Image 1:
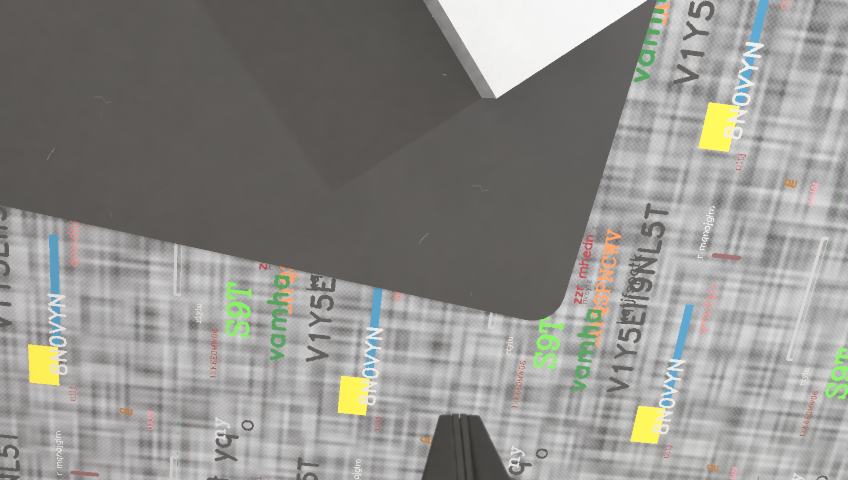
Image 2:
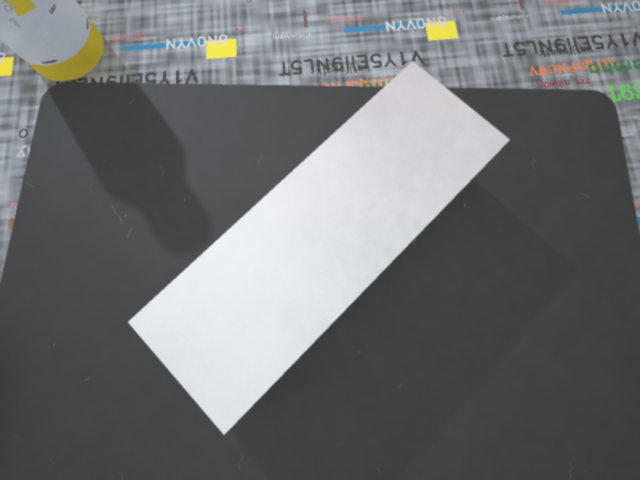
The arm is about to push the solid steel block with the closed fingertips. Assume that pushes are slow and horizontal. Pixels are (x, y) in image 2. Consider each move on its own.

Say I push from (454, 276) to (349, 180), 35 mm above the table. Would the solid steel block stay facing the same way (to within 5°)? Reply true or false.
false

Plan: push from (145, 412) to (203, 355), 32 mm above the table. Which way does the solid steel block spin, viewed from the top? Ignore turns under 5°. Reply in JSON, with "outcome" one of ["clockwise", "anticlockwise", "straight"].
{"outcome": "straight"}

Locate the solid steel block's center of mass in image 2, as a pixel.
(328, 237)
